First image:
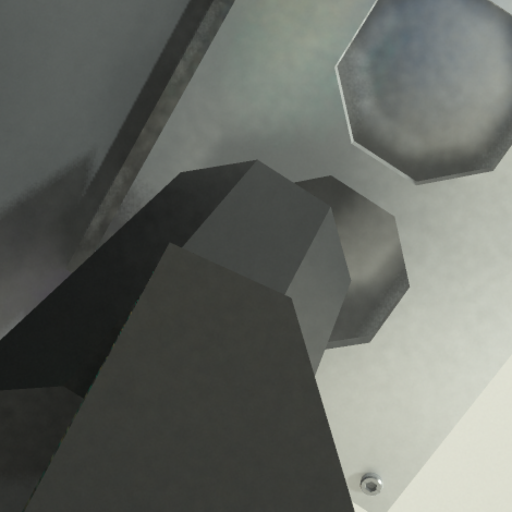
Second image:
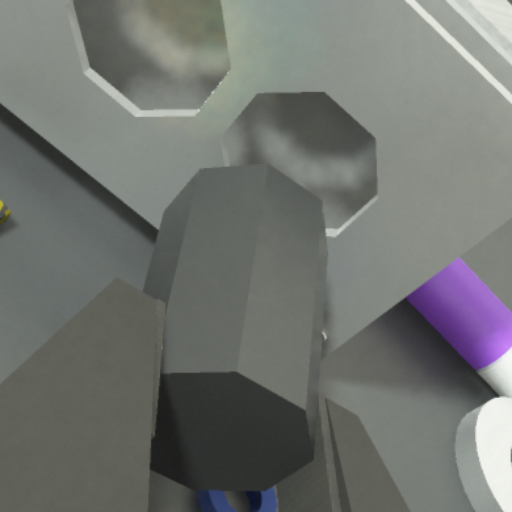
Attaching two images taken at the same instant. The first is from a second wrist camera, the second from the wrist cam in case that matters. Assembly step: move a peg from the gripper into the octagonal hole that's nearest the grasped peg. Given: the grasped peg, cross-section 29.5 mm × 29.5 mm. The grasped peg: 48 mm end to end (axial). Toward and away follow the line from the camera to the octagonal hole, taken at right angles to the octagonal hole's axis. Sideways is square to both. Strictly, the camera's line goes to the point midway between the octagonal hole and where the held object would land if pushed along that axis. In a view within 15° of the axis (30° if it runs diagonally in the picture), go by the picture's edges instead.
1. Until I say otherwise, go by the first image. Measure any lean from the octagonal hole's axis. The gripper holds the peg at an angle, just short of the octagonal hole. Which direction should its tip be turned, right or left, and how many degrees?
Left, 5 degrees

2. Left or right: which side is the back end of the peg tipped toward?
Left

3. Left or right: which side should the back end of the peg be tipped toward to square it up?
Right

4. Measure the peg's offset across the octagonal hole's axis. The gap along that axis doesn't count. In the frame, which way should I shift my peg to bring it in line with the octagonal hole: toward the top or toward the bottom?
bottom

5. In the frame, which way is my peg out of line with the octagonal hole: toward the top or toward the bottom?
top

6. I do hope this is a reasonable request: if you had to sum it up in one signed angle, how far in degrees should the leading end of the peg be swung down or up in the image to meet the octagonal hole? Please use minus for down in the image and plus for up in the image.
-11°

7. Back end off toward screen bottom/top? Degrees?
Toward screen bottom, 11°

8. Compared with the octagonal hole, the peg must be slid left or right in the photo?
Right
